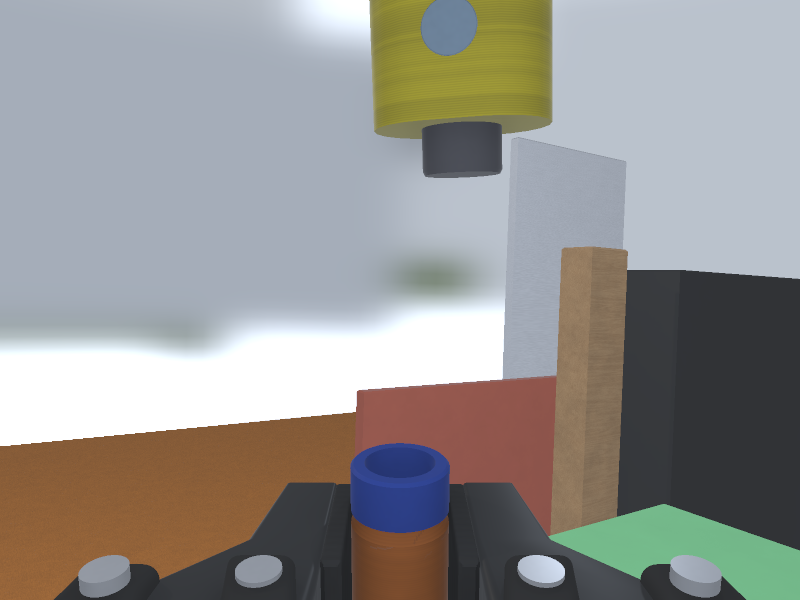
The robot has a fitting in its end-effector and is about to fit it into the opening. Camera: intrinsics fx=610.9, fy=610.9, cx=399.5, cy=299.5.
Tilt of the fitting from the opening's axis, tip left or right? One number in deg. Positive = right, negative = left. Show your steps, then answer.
Tip at (462, 174)
10 mm back along its center line: (460, 84)
If it were straight, that would be at (464, 83)
The difference has a component of 3.1 px left
At about 9.0 px/mm, that's 3.1 / 9.0 = 0.3 mm
Its tail end leans asin(0.3 / 10) = 2° that way, so its tip points right
Answer: 2

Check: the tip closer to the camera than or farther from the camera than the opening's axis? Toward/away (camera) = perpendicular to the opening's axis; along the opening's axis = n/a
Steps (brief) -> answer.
Tip at (462, 174), opening at (400, 461)
Gap along the axis ≈ 36.3 mm
Pushed straight in, it lands at (457, 473)
Its miss has a component of 10.3 px closer to the camera
Scale that way ≈ 3.47 px/mm
Offset = 10.3 / 3.47 = 3.0 mm
Answer: closer

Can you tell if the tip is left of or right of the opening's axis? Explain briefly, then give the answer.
Tip at (462, 174), opening at (400, 461)
Gap along the axis ≈ 36.3 mm
Pushed straight in, it lands at (457, 473)
Its miss has a component of 57.3 px right
Scale that way ≈ 7.9 px/mm
Offset = 57.3 / 7.9 = 7.3 mm
Answer: right
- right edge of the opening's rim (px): (435, 462)
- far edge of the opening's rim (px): (401, 447)
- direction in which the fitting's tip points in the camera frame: [0.03, 0.99, 0.12]
